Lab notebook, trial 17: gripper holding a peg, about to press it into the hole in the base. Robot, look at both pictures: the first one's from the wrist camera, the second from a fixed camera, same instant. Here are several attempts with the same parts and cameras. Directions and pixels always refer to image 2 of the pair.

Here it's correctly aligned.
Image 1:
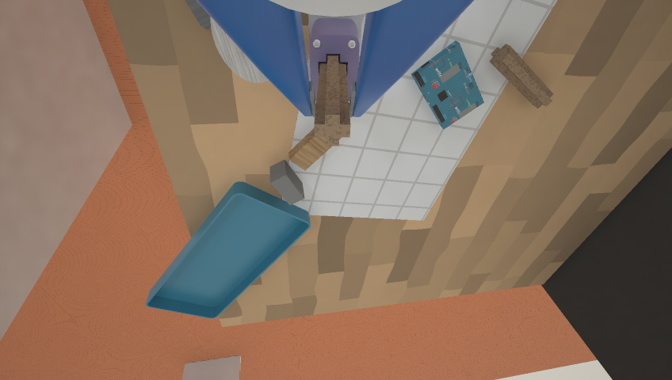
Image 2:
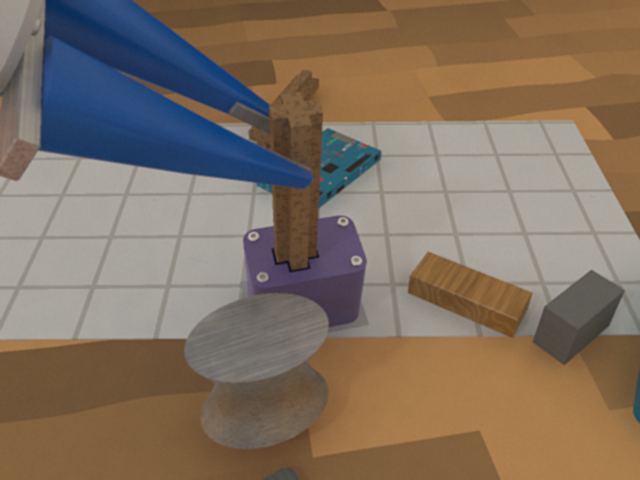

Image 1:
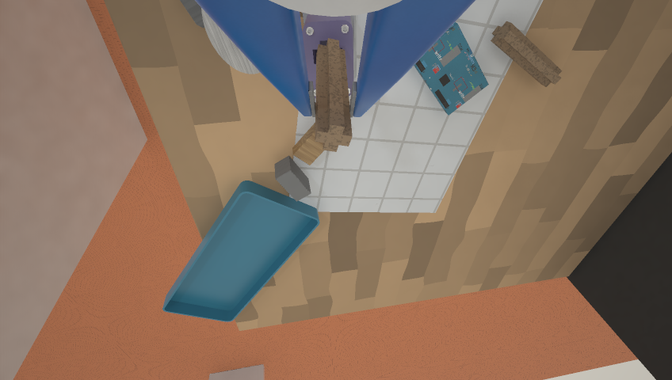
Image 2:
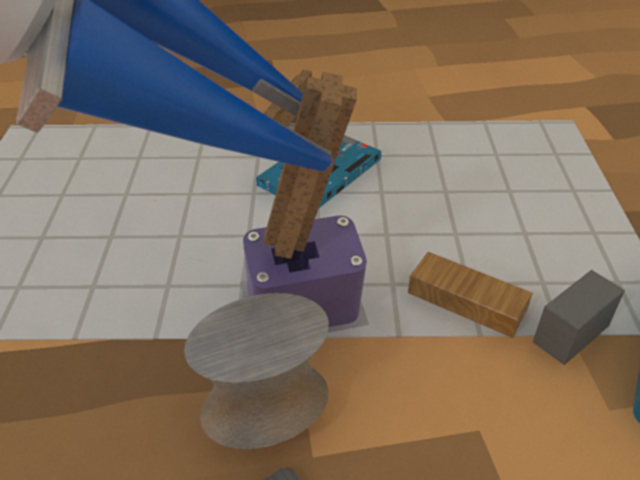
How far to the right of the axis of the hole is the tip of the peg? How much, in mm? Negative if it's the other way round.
-5.2
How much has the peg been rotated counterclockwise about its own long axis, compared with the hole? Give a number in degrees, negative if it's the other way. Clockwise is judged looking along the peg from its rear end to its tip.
-16.1
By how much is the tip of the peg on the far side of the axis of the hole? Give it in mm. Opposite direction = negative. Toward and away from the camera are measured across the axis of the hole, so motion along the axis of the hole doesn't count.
1.3
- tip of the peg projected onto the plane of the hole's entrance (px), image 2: [284, 250]

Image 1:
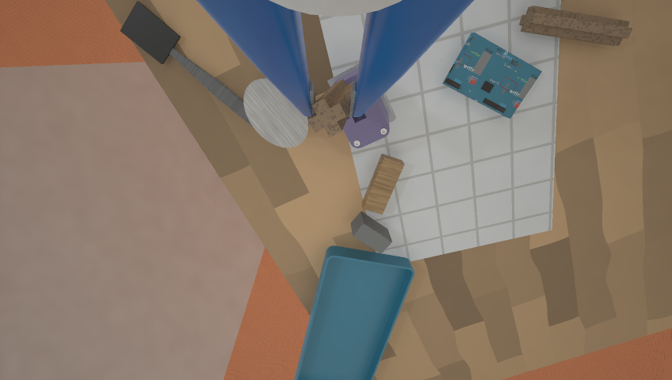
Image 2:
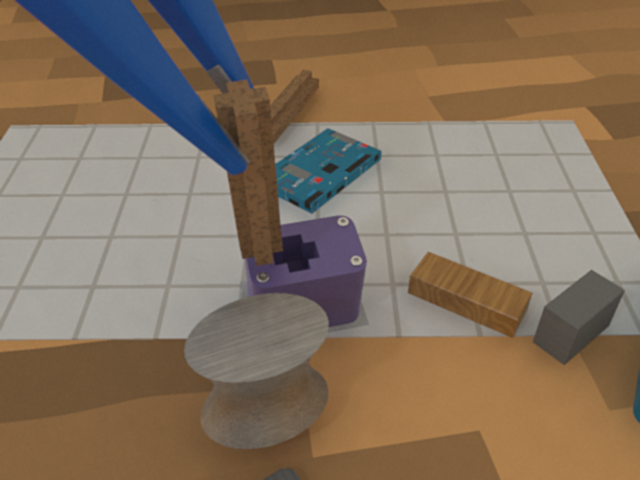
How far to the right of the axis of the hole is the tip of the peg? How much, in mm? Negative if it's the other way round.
-15.9
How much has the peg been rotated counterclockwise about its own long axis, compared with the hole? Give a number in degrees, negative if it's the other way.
1.2
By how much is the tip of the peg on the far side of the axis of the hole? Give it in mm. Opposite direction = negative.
-3.2
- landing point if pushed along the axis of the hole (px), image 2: [261, 259]

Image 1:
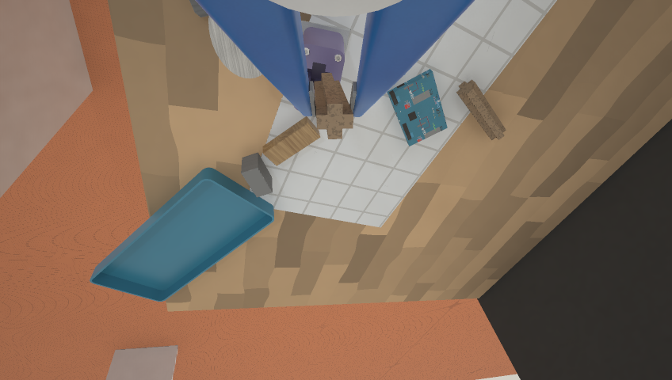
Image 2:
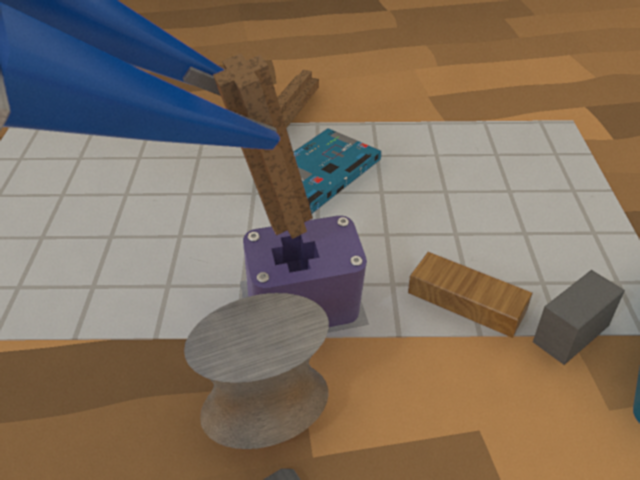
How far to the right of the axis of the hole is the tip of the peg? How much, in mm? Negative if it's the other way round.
-1.7
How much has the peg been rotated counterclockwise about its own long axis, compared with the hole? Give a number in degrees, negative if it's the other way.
11.0
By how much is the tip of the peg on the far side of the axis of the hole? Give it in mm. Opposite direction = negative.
7.4
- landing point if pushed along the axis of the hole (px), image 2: [291, 240]
